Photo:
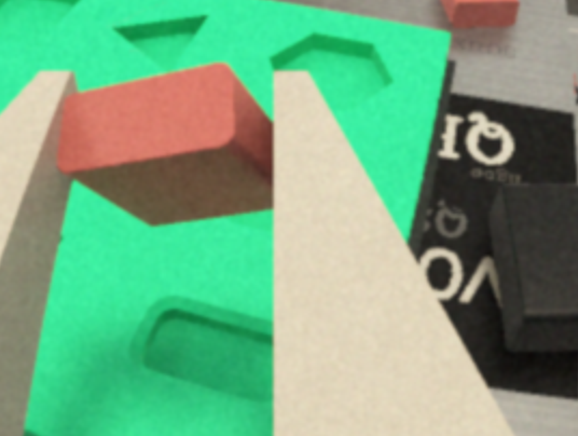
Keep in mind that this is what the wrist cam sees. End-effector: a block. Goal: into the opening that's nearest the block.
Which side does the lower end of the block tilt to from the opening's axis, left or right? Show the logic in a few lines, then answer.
Lower end at [215, 183]
20 mm back along its center line: [157, 133]
If it were straight, that would be at [207, 81]
The difference has a component of 53.4 px left
At about 7.62 px/mm, that's 53.4 / 7.62 = 7.0 mm
Its upper end leans asin(7.0 / 20) = 20° that way, so its lower end points right
Answer: Right
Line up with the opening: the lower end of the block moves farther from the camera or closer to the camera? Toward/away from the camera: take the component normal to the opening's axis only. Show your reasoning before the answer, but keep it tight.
Lower end at [215, 183], opening at [214, 349]
Gap along the axis ≈ 42.1 mm
Pushed straight in, it lands at [228, 326]
Its miss has a component of 20.9 px farther from the camera
Scale that way ≈ 4.38 px/mm
Offset = 20.9 / 4.38 = 4.8 mm
Answer: Closer
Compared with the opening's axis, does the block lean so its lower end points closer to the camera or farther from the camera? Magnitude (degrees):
Farther, 21°
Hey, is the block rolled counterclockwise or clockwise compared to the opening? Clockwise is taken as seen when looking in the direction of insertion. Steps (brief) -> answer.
Across its lower end, its midline runs from [144, 194] to [292, 170]
Matched to the opening, that would run from [147, 172] to [290, 194]
So it's rolled about 17° counterclockwise
Answer: Counterclockwise
